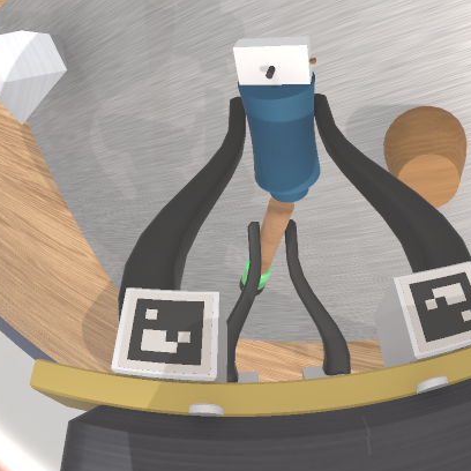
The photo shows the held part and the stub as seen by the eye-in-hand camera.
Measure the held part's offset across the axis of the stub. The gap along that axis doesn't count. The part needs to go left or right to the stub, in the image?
Left

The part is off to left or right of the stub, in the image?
Right

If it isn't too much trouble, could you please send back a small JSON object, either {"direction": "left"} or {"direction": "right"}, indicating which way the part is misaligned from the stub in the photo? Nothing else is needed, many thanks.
{"direction": "right"}

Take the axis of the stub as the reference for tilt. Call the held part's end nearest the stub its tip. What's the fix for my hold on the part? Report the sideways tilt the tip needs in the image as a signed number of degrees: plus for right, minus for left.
-18.1°

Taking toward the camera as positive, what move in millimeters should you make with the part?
-1.0 mm

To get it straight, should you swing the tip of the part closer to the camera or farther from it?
farther
